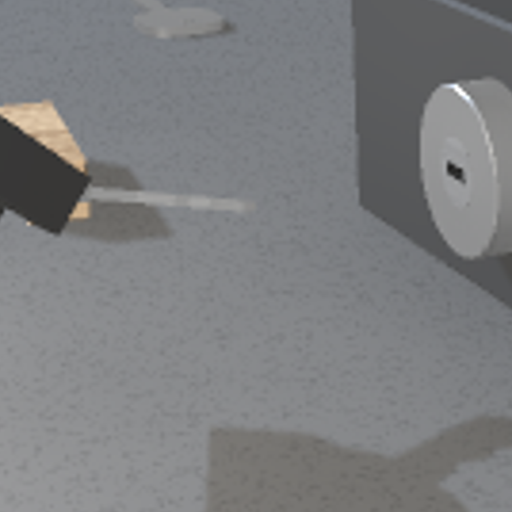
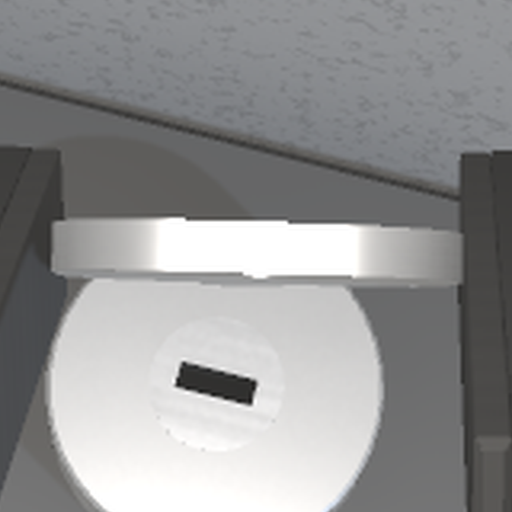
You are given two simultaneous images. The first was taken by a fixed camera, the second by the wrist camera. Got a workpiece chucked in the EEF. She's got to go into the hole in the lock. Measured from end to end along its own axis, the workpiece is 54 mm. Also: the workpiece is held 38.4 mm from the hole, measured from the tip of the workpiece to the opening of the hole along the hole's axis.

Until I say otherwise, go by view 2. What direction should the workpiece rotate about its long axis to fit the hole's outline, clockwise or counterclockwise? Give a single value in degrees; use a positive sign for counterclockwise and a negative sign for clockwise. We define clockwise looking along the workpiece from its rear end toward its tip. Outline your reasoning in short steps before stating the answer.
Across its tip, its midline runs from (224, 274) to (249, 274)
Matched to the hole, that would run from (224, 271) to (249, 277)
So it's rolled about 13° counterclockwise
Answer: -13
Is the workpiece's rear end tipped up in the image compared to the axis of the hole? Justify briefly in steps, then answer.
Tip at (237, 274)
50 mm back along its center line: (261, 250)
If it were straight, that would be at (271, 56)
The difference has a component of 187.0 px down in the image
At about 16.38 px/mm, that's 187.0 / 16.38 = 11.4 mm
Its rear end leans asin(11.4 / 50) = 13° that way, so its tip points up in the image
Answer: no
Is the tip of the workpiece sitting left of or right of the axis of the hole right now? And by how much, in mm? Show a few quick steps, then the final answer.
Tip at (237, 274), hole at (216, 383)
Gap along the axis ≈ 38.4 mm
Pushed straight in, it lands at (220, 379)
Its miss has a component of 4.1 px right
Scale that way ≈ 10.72 px/mm
Offset = 4.1 / 10.72 = 0.4 mm
Answer: right, 0.4 mm
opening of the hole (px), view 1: (456, 172)
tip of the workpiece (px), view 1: (253, 206)
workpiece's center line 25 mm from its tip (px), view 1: (110, 194)
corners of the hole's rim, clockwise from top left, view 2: (181, 361), (258, 380), (251, 406), (174, 387)
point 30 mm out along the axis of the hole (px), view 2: (228, 305)
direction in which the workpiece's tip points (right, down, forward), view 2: [-0.09, 0.13, 0.99]
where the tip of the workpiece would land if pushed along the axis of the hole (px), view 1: (455, 174)
